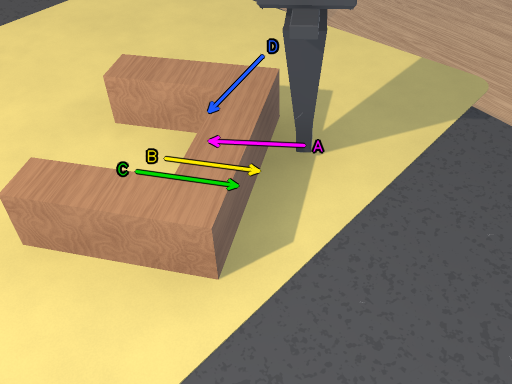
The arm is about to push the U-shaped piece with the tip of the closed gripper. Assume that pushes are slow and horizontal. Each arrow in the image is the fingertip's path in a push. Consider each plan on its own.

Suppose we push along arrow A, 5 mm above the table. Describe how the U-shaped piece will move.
It slides, and turns counterclockwise by about 15° (seen from above).

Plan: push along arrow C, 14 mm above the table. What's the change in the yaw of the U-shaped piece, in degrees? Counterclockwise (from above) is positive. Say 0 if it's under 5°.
9
